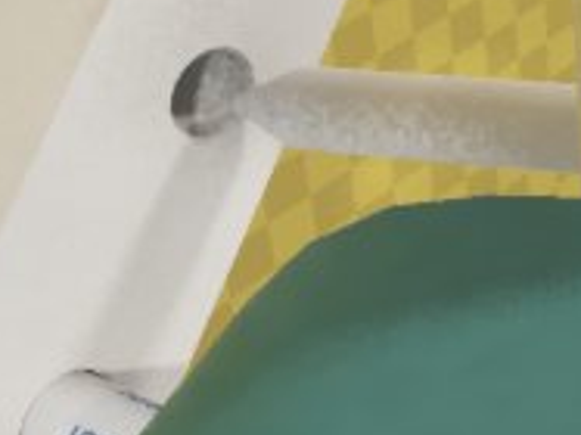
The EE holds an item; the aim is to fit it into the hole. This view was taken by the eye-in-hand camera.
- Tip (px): (241,102)
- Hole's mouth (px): (213,94)
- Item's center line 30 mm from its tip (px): (481,121)
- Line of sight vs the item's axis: 47.8°
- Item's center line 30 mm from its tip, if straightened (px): (462,178)
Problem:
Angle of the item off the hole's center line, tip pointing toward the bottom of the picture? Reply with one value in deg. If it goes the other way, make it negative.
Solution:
11.5
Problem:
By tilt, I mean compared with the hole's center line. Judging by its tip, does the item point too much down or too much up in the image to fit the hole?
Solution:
down
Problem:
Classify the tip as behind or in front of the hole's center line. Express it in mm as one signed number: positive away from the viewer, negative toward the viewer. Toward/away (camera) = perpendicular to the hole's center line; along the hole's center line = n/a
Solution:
3.7
